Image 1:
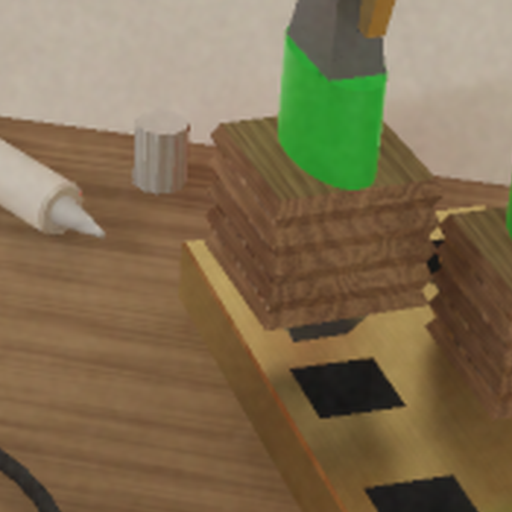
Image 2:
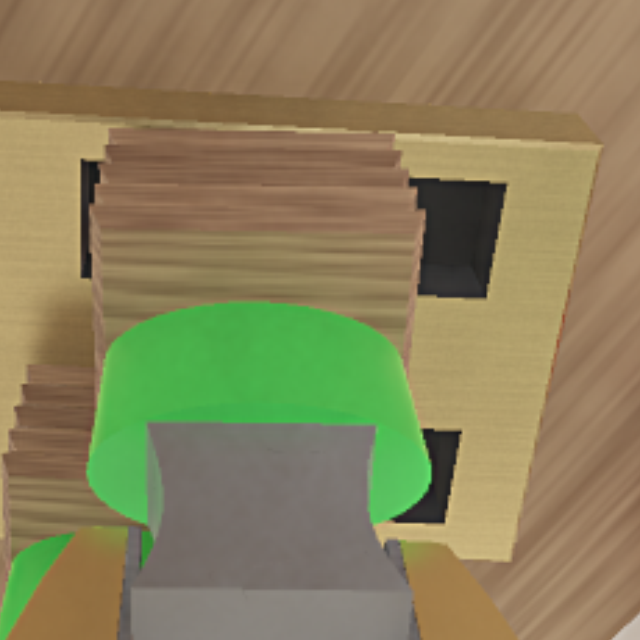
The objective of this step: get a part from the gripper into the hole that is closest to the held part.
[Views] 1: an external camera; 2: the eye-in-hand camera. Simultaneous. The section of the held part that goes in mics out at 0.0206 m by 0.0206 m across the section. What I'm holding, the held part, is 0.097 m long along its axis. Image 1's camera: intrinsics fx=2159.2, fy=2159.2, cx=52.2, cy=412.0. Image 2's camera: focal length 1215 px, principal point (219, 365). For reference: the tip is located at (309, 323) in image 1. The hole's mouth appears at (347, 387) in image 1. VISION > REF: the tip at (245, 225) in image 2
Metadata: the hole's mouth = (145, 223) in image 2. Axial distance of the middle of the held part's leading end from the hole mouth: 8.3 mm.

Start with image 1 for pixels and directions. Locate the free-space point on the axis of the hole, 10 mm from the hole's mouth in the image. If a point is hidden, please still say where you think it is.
(351, 351)
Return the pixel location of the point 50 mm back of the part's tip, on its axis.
(327, 134)
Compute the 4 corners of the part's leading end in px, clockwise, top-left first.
(272, 312), (324, 304), (347, 334), (293, 342)
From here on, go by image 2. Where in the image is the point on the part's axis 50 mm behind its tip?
(254, 383)
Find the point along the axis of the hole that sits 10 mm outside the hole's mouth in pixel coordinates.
(142, 248)
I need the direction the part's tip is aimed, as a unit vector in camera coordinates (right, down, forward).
[0.00, -0.49, 0.87]
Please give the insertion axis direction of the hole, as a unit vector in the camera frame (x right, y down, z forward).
[0.00, -0.49, 0.87]
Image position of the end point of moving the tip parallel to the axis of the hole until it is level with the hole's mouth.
(244, 205)
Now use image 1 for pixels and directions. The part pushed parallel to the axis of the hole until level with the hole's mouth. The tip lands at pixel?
(306, 352)
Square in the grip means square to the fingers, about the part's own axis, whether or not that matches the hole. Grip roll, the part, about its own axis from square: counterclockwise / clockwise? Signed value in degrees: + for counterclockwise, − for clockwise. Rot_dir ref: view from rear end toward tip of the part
+2
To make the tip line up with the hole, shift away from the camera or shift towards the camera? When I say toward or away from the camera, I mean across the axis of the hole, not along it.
Towards
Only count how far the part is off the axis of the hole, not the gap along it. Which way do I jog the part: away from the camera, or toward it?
toward
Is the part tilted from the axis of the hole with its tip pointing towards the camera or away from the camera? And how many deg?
0 degrees
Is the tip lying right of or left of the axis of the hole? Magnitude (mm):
Left, 10.3 mm
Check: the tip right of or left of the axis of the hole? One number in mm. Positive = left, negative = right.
+10.3
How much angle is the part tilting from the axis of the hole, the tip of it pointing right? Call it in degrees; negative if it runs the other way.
0
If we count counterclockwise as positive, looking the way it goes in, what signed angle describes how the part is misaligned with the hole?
2°
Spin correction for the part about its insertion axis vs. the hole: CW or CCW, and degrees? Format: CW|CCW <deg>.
CW 2
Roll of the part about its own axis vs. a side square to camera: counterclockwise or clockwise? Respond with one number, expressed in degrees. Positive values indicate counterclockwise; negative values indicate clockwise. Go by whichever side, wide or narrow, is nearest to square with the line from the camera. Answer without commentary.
+25
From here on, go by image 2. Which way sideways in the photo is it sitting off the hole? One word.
right
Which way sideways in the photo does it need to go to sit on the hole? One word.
left
